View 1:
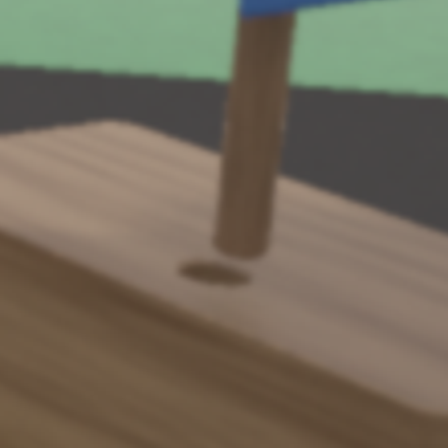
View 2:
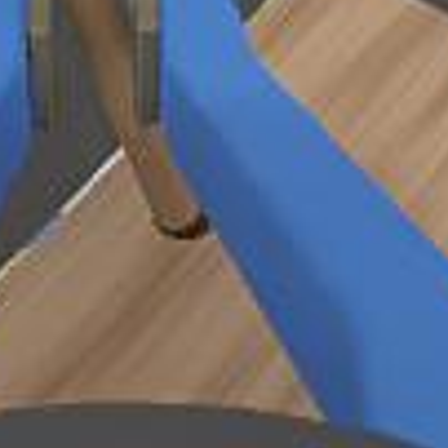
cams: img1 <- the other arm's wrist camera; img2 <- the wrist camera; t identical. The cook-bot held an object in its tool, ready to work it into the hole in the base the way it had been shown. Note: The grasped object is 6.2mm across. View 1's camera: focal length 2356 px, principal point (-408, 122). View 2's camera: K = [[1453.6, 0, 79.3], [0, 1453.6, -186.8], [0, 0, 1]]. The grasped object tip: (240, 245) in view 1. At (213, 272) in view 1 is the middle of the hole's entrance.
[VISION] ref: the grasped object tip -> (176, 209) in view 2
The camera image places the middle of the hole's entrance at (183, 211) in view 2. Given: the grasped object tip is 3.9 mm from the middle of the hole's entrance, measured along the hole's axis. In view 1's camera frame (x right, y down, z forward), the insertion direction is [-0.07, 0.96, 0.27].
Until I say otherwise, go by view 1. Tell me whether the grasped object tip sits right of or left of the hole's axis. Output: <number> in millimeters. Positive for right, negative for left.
2

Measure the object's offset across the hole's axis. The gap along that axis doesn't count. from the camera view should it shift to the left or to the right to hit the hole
to the left

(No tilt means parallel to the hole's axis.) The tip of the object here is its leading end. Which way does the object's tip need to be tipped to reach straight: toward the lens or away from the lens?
Toward the lens, by 15°.

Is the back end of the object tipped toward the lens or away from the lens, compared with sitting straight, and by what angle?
Toward the lens, 15°
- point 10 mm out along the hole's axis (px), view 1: (226, 187)
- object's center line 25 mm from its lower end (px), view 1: (263, 44)
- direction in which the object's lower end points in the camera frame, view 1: [0.04, 0.87, 0.49]
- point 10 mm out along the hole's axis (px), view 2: (185, 164)
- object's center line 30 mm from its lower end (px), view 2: (111, 53)
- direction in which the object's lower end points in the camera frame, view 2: [0.29, 0.76, 0.59]
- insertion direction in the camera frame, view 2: [0.02, 0.77, 0.64]
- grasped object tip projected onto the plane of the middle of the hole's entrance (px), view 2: (176, 227)
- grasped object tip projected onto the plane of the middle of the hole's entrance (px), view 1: (235, 278)

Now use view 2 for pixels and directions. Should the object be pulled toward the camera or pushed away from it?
pushed

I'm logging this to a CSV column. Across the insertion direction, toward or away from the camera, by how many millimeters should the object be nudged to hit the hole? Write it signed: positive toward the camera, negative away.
-2
